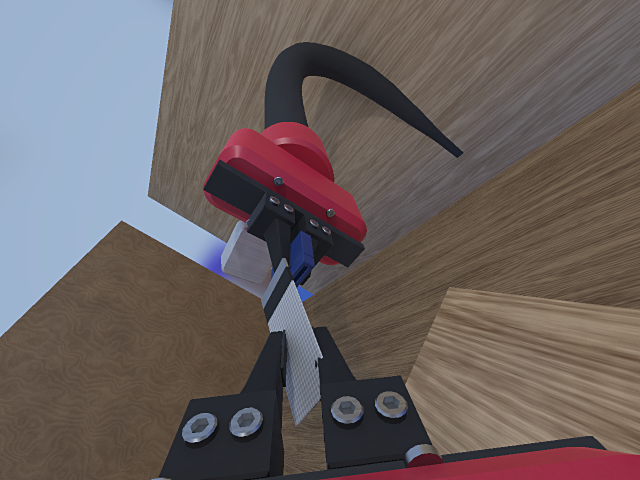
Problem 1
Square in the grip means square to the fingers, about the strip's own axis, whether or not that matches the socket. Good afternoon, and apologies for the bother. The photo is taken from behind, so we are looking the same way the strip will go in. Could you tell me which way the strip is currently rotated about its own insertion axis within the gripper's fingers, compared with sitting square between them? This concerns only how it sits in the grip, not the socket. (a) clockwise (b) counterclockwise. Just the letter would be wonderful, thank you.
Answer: a

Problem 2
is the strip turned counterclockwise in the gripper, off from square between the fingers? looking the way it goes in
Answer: no

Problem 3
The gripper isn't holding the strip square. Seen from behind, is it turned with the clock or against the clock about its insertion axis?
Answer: It's turned with the clock.

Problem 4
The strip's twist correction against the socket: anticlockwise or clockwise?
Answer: The twist correction is clockwise.

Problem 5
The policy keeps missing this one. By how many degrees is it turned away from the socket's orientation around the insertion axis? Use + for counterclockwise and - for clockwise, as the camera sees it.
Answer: 11°

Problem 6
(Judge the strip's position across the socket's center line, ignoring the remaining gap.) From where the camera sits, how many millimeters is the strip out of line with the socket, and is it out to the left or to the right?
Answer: 7 mm, to the left

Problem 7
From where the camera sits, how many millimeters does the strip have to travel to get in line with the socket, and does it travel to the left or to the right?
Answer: 7 mm, to the right

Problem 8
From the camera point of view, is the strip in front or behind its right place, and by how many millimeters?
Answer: In front, 13 mm

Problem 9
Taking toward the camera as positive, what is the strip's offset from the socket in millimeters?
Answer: 13 mm

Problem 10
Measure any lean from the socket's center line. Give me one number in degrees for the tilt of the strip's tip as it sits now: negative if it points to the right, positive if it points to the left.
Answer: +16°

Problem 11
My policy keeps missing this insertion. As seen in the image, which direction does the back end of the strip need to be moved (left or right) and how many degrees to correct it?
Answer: Left, 16 degrees

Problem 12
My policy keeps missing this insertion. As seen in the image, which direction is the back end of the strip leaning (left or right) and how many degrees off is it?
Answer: Right, 16 degrees

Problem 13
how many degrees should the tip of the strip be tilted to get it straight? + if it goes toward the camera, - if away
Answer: -10°
